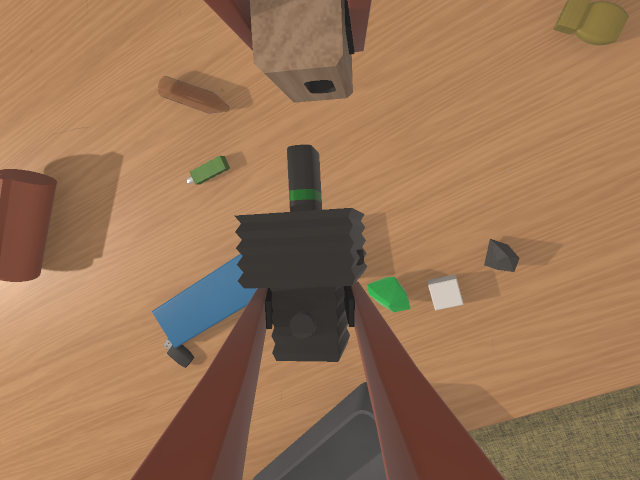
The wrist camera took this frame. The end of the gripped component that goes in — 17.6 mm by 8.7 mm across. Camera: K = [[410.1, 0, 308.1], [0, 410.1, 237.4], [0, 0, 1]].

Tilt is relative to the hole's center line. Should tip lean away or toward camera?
toward
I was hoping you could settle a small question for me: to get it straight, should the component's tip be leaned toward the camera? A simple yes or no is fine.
Yes
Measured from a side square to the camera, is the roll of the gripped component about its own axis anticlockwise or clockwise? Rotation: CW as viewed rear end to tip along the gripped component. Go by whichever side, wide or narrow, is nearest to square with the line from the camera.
anticlockwise
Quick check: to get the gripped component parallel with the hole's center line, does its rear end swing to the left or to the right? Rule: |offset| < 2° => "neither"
neither
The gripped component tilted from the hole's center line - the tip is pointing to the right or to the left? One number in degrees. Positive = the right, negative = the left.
0
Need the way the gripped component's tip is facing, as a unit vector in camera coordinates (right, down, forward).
[-0.05, -1.00, 0.00]
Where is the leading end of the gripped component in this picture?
[303, 150]
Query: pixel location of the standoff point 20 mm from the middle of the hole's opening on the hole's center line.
[323, 148]
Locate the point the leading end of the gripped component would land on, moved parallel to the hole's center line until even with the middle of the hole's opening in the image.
[300, 90]
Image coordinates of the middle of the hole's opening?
[320, 87]
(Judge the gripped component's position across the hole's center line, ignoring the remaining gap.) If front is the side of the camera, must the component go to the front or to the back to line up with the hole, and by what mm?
To the front, 2.7 mm.
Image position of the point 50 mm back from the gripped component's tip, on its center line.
[311, 293]
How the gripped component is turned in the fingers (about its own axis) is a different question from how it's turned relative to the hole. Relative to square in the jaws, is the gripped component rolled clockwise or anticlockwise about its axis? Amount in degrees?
anticlockwise, 13°
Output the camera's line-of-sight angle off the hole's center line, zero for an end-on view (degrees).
77°
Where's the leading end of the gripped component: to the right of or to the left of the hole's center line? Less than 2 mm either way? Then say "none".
left
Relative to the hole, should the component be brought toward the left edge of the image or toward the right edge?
It should be brought toward the right edge.
